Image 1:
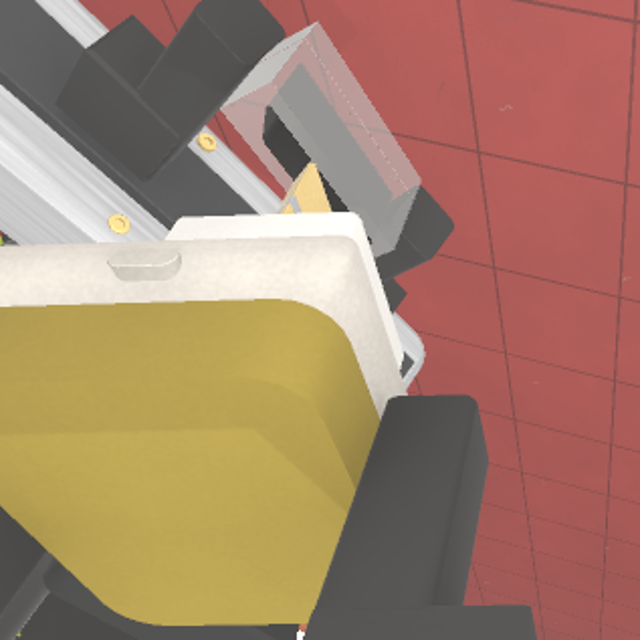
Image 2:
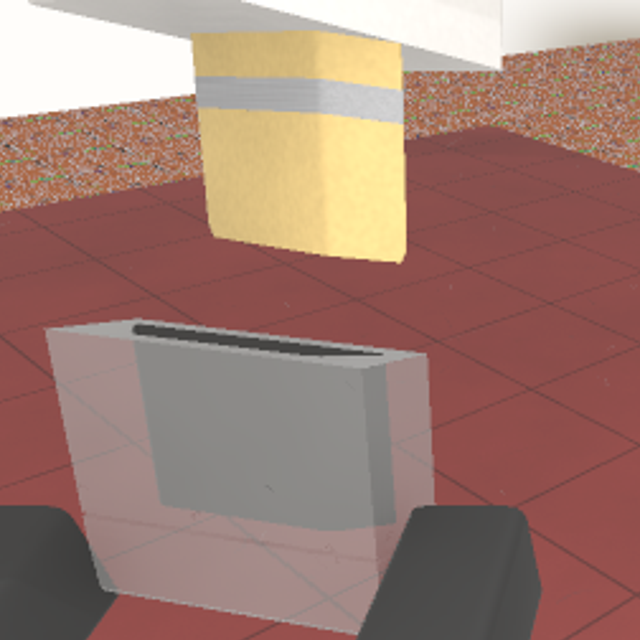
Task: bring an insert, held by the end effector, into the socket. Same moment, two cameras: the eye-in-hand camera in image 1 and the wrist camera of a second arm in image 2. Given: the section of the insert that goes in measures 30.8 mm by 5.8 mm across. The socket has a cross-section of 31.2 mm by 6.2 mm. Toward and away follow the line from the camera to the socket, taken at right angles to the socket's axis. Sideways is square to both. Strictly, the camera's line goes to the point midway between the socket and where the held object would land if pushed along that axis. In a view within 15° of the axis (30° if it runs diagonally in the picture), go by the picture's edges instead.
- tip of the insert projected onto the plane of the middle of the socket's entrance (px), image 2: (301, 346)
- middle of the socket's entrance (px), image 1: (313, 184)
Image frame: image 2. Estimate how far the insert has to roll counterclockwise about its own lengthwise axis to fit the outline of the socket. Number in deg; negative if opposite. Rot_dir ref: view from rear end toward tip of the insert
+22
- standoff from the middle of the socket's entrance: 10.2 mm
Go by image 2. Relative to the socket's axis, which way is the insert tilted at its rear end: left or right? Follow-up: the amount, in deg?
right, 2°
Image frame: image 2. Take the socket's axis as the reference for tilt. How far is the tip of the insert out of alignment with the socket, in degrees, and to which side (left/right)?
2 degrees, left
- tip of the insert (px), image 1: (325, 235)
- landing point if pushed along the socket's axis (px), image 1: (339, 207)
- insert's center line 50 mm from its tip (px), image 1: (245, 416)
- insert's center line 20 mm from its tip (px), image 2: (276, 30)
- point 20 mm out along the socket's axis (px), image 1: (281, 240)
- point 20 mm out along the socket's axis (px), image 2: (215, 138)
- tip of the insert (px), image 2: (291, 247)
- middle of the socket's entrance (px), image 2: (240, 341)
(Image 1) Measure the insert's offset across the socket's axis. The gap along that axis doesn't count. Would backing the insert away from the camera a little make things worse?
Yes
